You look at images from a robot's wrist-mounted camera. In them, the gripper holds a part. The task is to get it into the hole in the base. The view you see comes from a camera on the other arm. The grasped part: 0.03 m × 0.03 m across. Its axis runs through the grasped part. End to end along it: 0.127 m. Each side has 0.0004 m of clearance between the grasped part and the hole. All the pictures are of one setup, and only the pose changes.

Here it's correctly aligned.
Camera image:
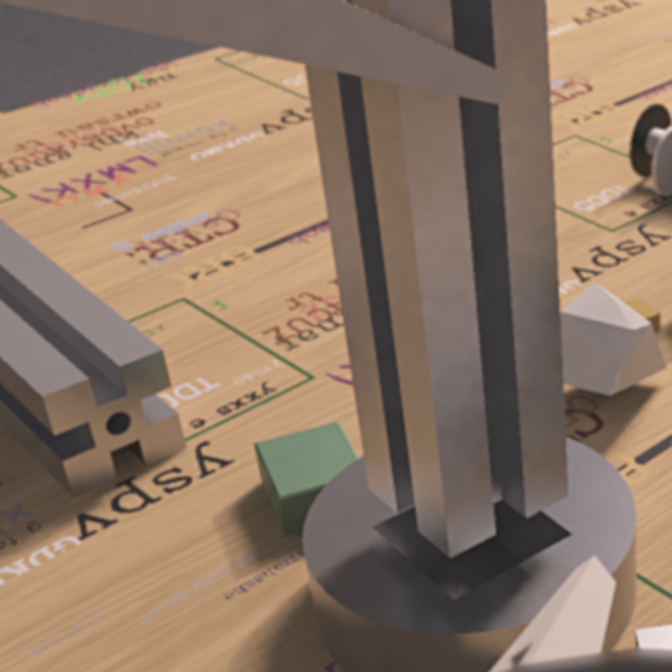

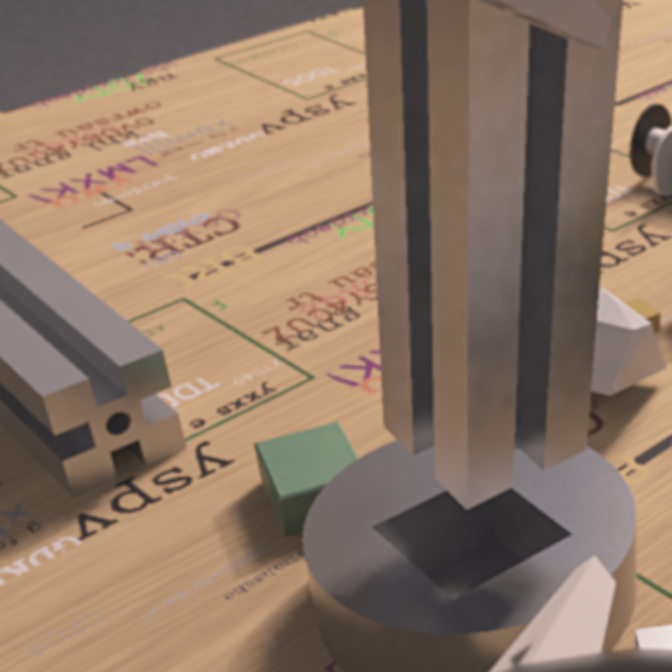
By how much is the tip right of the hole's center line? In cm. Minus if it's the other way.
0.45
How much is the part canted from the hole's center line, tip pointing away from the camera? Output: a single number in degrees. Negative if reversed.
7
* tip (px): (485, 438)
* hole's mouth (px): (472, 530)
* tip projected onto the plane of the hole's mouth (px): (492, 519)

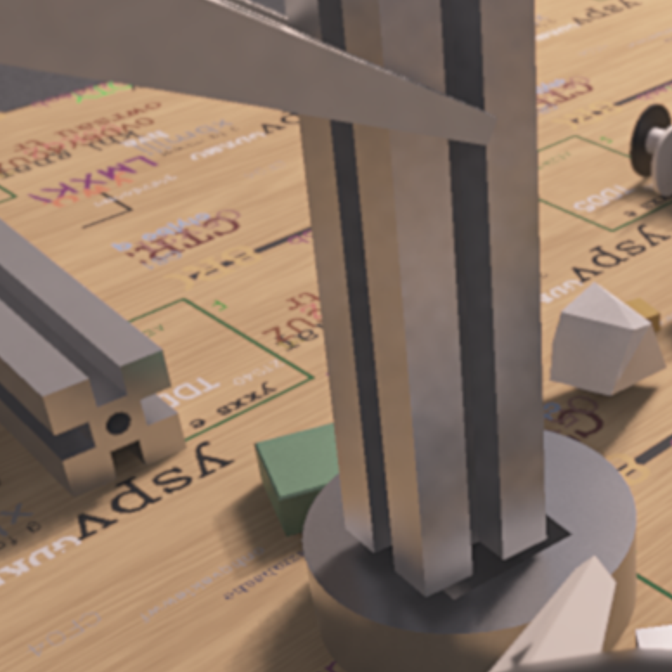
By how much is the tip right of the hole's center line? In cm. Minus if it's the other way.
-0.56
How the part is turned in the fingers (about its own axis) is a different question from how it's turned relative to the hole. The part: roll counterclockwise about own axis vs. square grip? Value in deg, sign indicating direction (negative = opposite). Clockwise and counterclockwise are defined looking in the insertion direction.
0
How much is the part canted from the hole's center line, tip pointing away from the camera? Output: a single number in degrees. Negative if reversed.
-3
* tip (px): (445, 533)
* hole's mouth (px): (472, 530)
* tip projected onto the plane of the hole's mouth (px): (447, 545)

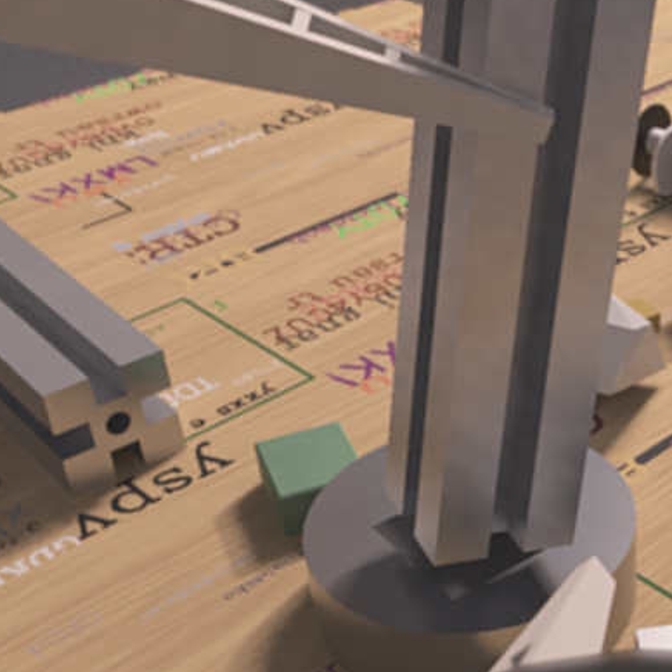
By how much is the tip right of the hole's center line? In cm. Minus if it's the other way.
0.14
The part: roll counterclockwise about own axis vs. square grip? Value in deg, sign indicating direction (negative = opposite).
22
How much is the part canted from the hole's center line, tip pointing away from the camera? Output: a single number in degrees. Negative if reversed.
-7
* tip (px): (477, 516)
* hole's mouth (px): (472, 530)
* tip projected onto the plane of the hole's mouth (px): (480, 549)

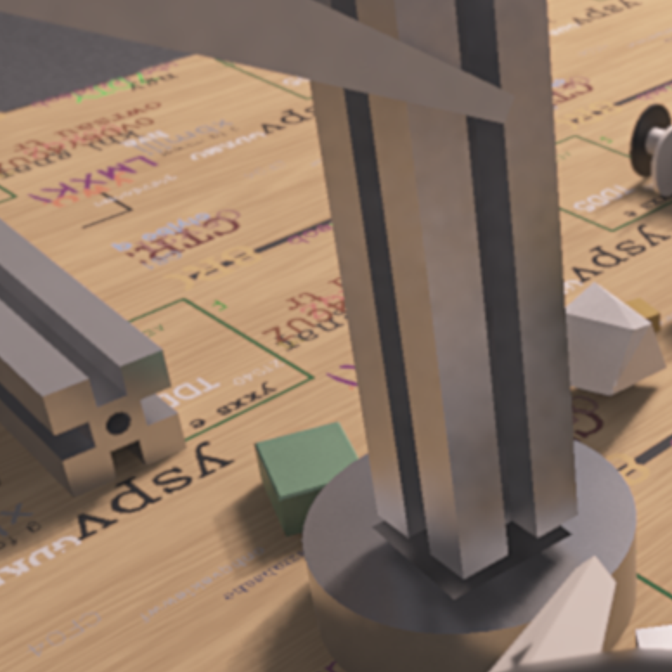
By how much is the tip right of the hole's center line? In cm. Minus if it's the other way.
0.16
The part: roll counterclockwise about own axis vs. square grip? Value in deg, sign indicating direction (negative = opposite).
2
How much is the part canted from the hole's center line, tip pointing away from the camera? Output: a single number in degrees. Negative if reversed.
-2
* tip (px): (478, 514)
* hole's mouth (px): (472, 530)
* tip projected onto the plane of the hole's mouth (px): (480, 536)

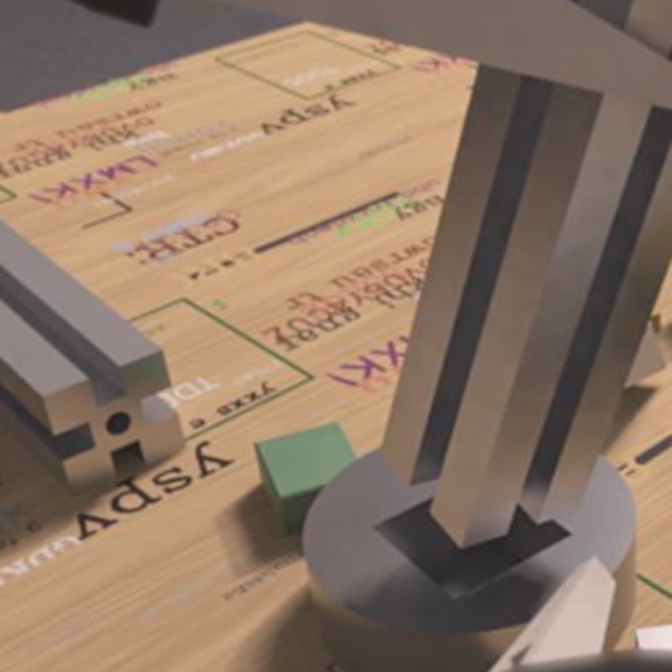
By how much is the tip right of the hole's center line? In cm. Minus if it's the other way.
0.26
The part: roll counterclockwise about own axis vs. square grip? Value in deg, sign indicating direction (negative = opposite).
-3
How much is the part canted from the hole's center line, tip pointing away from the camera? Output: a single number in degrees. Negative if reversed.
4
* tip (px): (480, 481)
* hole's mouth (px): (472, 530)
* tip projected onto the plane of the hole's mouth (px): (485, 541)

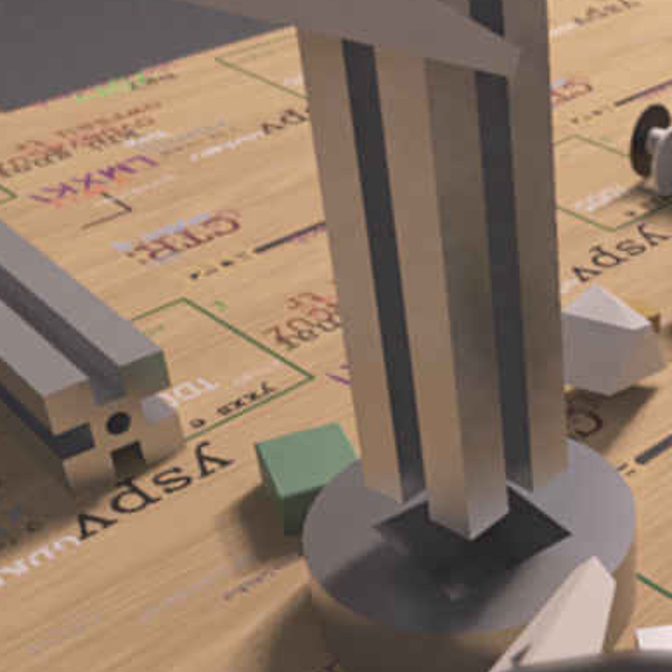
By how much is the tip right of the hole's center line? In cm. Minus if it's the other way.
0.02
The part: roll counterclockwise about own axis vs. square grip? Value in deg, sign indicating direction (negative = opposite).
0
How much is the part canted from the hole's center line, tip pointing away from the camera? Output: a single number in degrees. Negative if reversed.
0
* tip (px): (467, 475)
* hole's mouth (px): (472, 530)
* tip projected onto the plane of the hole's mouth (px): (472, 524)

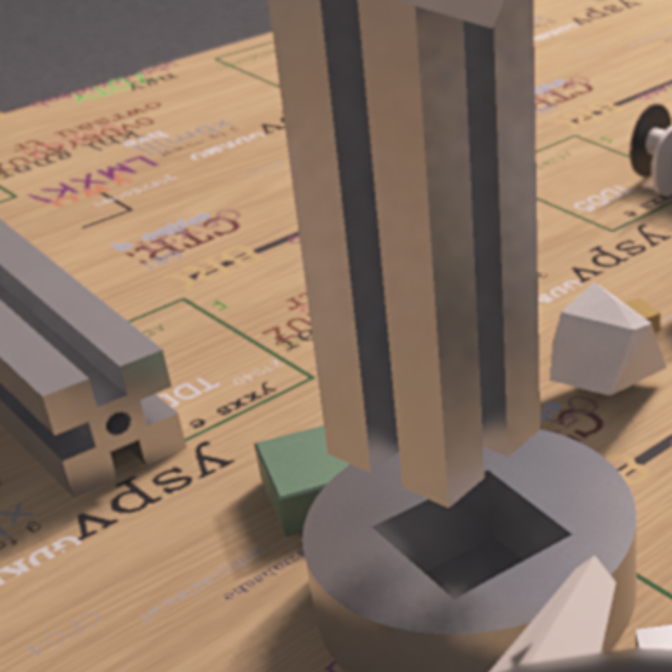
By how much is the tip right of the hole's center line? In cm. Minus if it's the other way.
-0.55
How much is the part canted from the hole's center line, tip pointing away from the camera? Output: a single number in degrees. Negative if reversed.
1
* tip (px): (435, 441)
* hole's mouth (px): (472, 530)
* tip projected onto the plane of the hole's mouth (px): (447, 545)
